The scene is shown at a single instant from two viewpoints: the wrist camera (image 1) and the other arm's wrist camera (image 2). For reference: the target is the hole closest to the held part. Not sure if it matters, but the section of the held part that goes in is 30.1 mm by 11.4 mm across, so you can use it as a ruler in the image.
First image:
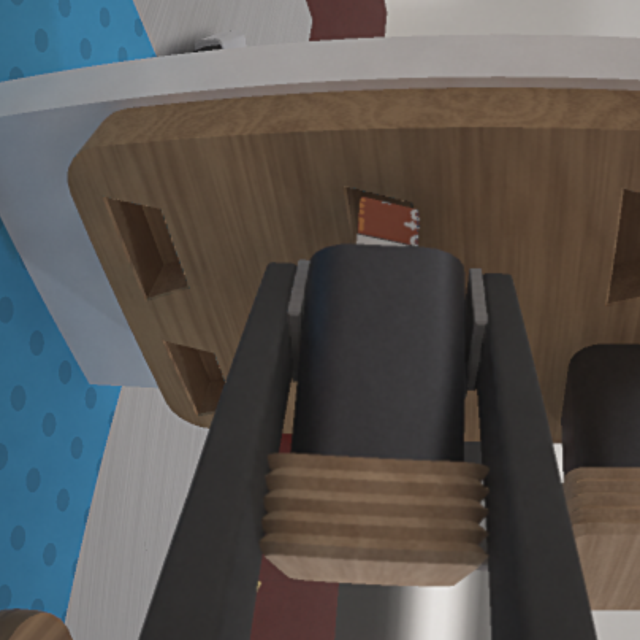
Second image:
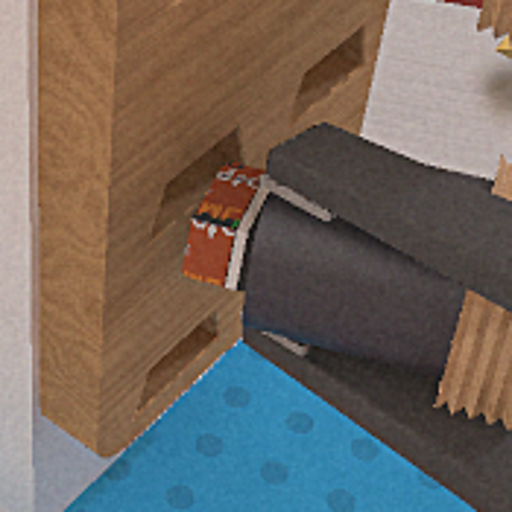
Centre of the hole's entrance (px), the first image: (384, 248)
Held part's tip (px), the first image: (388, 237)
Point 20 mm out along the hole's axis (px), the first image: (372, 309)
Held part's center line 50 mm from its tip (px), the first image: (376, 474)
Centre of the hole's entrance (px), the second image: (200, 179)
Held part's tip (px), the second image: (206, 211)
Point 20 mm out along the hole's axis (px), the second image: (279, 224)
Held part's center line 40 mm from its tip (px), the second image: (402, 261)
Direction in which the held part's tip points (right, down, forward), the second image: [-0.94, -0.25, 0.25]
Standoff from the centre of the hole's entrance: 8 mm
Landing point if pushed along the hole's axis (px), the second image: (173, 192)
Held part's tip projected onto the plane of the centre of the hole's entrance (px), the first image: (393, 214)

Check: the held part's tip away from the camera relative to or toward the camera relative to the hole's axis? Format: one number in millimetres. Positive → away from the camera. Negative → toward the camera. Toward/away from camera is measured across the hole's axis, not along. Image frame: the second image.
-8

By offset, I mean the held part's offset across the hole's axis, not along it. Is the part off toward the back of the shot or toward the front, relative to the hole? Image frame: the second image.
Toward the front

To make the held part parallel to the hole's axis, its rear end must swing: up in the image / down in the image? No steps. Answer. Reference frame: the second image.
Down

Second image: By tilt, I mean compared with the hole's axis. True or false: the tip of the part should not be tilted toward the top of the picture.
False

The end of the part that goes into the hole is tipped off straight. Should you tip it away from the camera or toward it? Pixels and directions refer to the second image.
away

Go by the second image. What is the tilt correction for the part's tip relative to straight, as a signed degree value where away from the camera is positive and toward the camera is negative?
+12°

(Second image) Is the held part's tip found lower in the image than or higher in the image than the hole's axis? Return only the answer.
Lower

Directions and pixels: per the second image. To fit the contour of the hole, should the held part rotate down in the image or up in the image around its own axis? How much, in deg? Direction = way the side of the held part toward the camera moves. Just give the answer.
Down, 8°

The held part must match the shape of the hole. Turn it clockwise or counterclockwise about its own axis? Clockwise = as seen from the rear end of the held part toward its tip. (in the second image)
Counterclockwise
